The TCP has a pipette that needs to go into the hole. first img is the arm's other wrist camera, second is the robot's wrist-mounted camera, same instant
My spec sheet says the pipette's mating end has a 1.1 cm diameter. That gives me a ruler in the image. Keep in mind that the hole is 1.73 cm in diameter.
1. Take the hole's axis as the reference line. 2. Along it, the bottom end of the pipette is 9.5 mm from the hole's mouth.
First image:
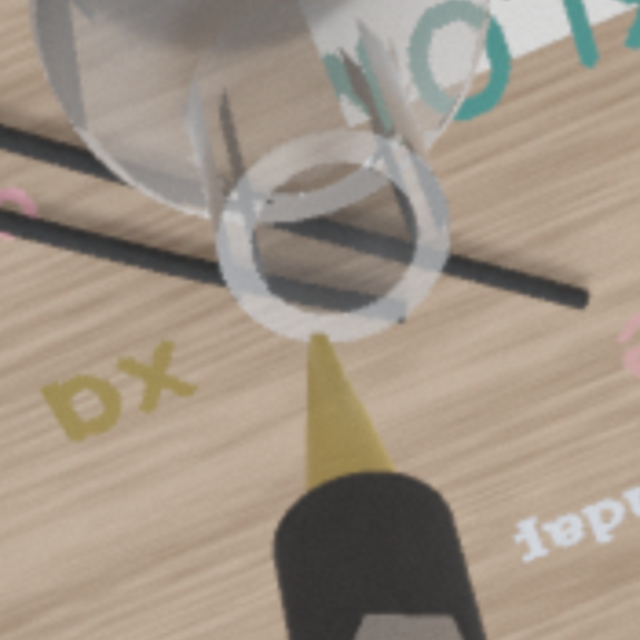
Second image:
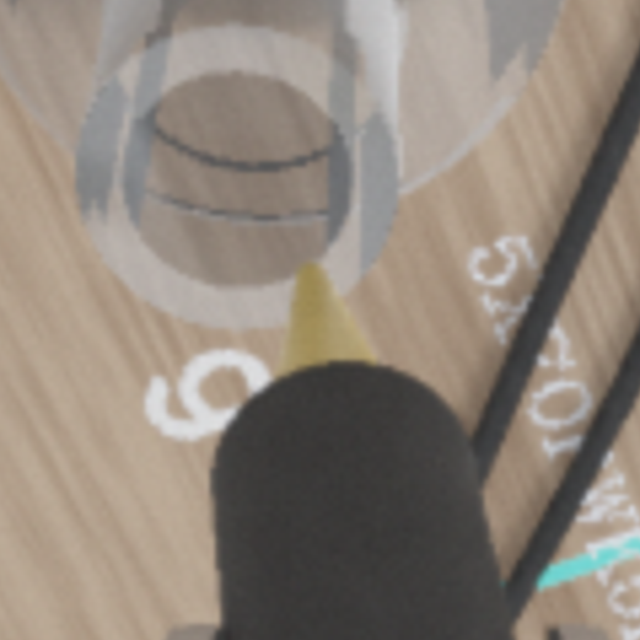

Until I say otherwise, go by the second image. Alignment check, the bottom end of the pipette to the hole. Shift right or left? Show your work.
Tip at (311, 275), hole at (237, 182)
Gap along the axis ≈ 9.5 mm
Pushed straight in, it lands at (314, 220)
Its miss has a component of 79.9 px right
Scale that way ≈ 13.38 px/mm
Offset = 79.9 / 13.38 = 6.0 mm
So: Left
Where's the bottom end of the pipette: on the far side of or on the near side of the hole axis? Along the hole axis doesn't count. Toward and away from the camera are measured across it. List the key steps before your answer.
The second image: tip at (311, 275), hole at (237, 182)
The first image: tip at (318, 340), hole at (335, 240)
Let g be the gap along the axis, d the offset away from the second image's camera, and s the offset to the right in the second image
s ≈ 6.0 mm
In the second image it looks 5.9 mm out along the axis: 0.4 g + 0.92 d - 0.03 s = 5.9
In the first image it looks 8.8 mm out along the axis: 0.51 g - 0.32 d + 0.8 s = 8.8
Solving: g = 9.4 mm, d = 2.5 mm
So: Far side
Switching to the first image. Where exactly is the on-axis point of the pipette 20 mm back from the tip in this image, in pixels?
(348, 470)
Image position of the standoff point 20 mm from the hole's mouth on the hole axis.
(367, 346)
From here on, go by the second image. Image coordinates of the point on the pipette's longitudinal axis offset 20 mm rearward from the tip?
(331, 406)
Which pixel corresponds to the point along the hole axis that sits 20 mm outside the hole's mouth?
(224, 300)
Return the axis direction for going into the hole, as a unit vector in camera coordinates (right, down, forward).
[0.00, -0.58, 0.82]
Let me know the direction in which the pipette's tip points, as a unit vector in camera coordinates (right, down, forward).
[-0.09, -0.58, 0.81]
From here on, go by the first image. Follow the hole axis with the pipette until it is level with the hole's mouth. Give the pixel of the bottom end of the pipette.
(305, 291)
